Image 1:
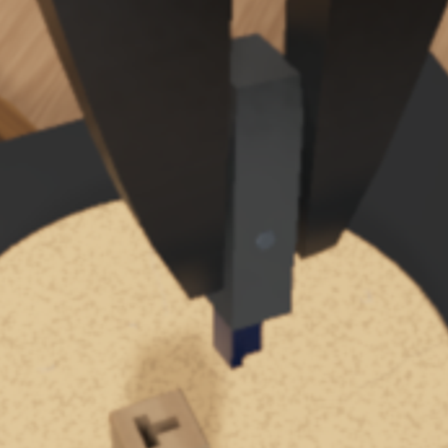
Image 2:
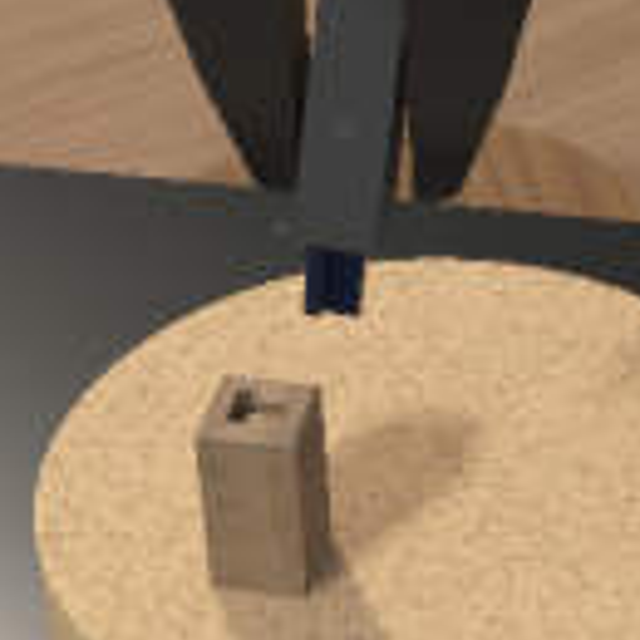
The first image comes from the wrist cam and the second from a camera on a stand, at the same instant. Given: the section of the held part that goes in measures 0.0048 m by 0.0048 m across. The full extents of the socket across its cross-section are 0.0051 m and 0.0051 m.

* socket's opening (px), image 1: (159, 427)
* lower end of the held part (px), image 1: (240, 353)
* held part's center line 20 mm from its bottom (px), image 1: (244, 203)
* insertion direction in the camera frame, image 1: [0.02, 0.62, 0.78]
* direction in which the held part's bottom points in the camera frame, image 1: [0.01, 0.81, 0.59]
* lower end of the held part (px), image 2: (333, 309)
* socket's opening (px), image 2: (258, 407)
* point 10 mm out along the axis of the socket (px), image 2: (250, 320)
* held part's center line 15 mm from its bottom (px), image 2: (352, 150)
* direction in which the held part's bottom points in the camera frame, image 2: [-0.08, 0.92, 0.39]
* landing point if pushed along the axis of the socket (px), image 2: (342, 441)
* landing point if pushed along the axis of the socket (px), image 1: (237, 426)
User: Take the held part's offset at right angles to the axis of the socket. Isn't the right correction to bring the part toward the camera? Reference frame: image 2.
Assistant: No
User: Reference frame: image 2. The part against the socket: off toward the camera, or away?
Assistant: toward the camera
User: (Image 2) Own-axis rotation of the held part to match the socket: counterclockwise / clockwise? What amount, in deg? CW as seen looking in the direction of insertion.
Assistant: 3° clockwise
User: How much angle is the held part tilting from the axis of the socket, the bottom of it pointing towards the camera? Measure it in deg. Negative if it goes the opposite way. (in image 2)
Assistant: 12
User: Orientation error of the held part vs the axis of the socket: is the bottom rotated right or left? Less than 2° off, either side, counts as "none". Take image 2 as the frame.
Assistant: left
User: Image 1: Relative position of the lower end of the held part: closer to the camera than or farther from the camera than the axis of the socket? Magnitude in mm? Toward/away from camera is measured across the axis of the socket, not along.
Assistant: 0.2 mm farther
